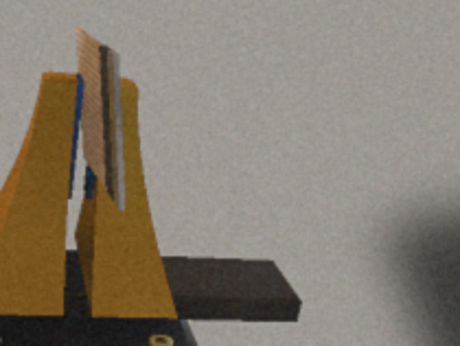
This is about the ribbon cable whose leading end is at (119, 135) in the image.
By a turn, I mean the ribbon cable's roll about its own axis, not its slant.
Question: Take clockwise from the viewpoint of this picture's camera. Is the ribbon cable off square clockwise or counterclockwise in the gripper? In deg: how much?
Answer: 9° counterclockwise
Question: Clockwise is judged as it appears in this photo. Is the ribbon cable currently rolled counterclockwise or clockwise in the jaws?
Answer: Counterclockwise
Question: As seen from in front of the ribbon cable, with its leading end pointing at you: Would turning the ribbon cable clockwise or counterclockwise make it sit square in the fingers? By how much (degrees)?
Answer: 9° clockwise
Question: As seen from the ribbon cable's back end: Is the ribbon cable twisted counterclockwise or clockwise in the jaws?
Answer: Clockwise
